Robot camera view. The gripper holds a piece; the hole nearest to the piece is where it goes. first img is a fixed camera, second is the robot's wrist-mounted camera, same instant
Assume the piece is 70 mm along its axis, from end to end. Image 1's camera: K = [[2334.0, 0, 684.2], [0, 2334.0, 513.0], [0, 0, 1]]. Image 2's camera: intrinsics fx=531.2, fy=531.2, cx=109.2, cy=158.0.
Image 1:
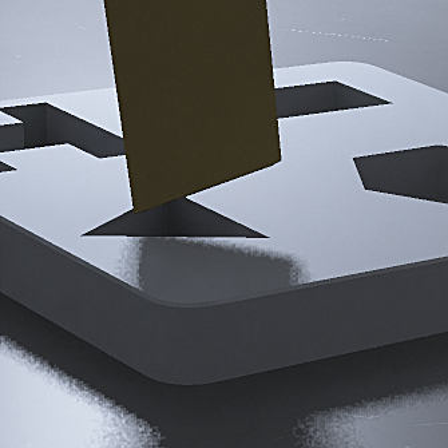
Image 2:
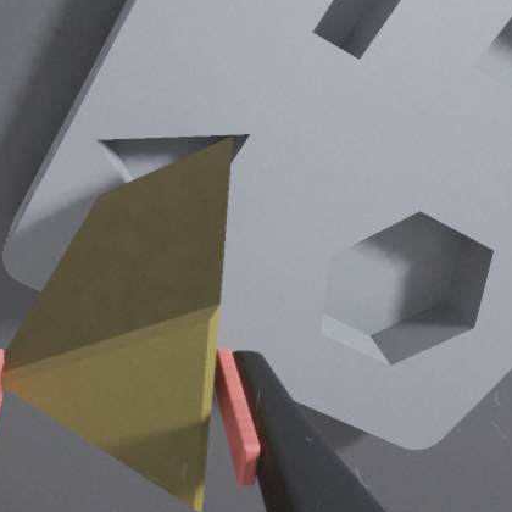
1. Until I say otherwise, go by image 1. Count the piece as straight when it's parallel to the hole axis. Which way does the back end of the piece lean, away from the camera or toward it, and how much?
Toward the camera, 12 degrees.

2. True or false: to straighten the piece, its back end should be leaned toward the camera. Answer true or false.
false

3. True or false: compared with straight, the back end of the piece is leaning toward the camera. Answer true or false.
true

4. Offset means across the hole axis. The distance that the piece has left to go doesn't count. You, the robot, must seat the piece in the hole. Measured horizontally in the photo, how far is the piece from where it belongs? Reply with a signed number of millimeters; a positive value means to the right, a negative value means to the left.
+2 mm

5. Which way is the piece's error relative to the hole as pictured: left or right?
Right

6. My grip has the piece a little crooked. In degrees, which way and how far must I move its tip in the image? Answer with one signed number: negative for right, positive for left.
6°

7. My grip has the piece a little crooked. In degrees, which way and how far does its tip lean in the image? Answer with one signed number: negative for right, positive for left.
-6°

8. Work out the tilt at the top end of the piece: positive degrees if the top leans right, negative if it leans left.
-6°

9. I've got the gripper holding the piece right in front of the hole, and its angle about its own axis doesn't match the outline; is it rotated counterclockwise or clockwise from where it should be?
It's rotated 28° counterclockwise from where it should be.

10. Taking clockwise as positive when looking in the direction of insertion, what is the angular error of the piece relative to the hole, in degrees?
-28°
